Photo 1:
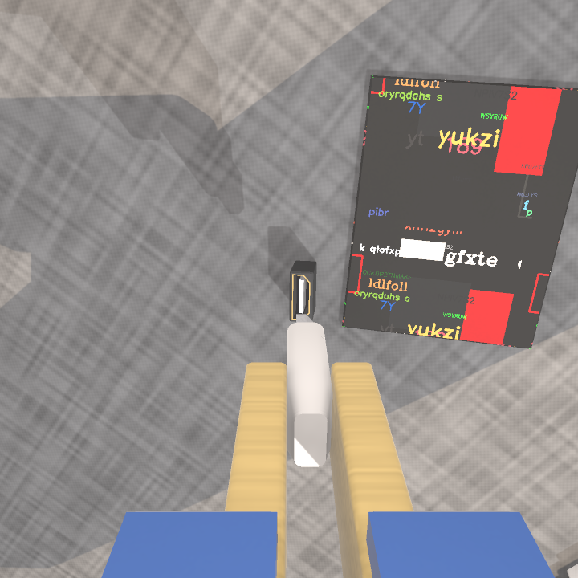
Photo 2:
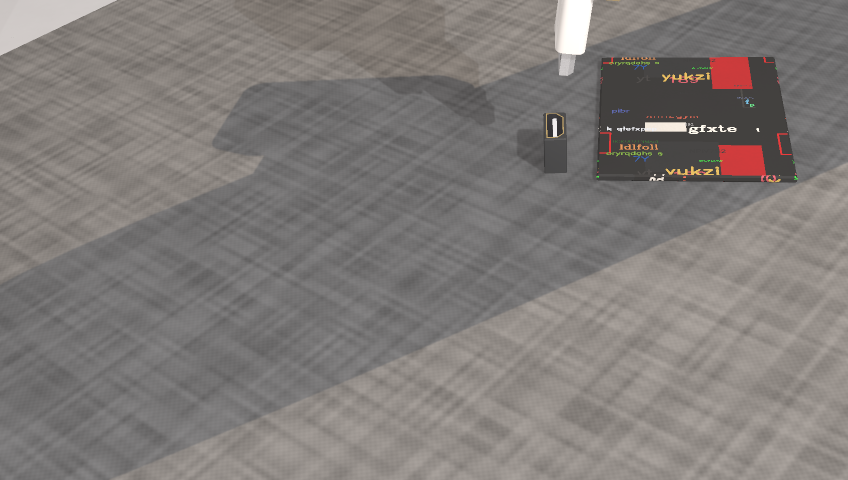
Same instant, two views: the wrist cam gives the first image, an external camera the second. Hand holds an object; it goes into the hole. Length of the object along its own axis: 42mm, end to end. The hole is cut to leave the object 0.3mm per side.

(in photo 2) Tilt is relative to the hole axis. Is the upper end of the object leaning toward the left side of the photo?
No
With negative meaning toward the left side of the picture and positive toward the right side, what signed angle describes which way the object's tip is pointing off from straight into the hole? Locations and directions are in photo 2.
-7.8°
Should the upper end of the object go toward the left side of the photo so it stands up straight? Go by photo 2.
Yes
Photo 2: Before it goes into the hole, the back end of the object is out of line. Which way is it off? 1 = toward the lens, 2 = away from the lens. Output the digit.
1
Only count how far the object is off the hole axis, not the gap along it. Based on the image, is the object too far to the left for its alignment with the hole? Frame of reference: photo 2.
No
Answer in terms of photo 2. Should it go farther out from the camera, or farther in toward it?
Farther out from the camera, 2.7 mm.
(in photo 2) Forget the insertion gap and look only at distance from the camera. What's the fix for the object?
Move it away from the camera.
